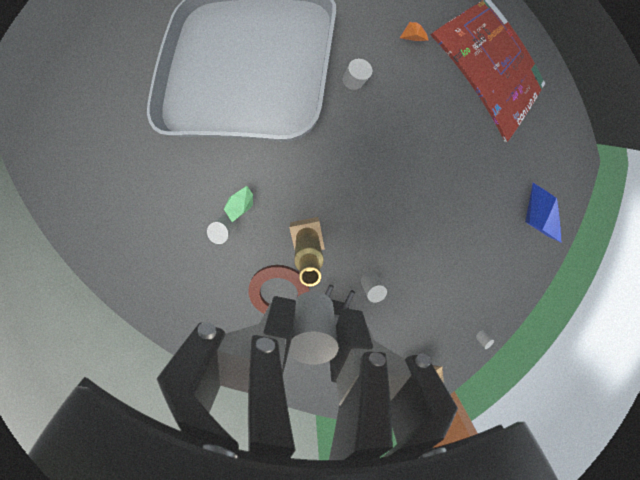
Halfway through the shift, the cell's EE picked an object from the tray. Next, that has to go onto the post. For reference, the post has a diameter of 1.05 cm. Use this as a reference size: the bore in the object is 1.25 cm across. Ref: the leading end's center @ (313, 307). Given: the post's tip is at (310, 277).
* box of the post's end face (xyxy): [299, 267, 321, 286]
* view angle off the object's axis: 36°
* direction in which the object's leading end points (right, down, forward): [0.00, -0.28, 0.96]
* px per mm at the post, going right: 2.1
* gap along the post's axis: 22.0 mm
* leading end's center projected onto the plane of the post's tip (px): (311, 280)
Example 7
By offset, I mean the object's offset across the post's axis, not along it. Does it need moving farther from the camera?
No.
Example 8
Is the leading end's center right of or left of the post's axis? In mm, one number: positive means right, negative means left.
0.3
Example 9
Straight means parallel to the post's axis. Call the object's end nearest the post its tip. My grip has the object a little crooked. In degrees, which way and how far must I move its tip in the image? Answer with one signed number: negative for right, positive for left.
3°
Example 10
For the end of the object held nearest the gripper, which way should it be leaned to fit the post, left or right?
right
